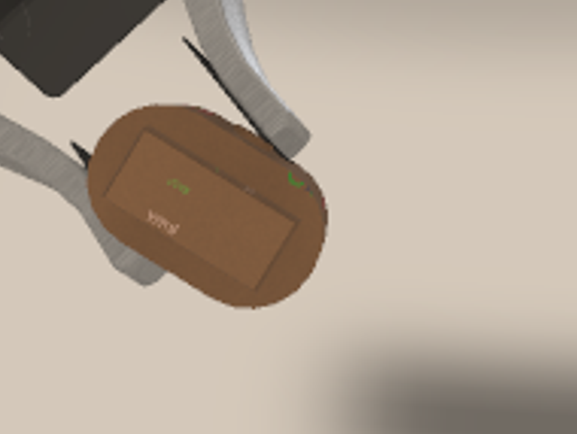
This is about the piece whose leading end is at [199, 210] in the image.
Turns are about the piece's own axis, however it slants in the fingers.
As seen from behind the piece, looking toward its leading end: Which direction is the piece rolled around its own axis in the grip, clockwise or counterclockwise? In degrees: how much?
16.0 degrees clockwise
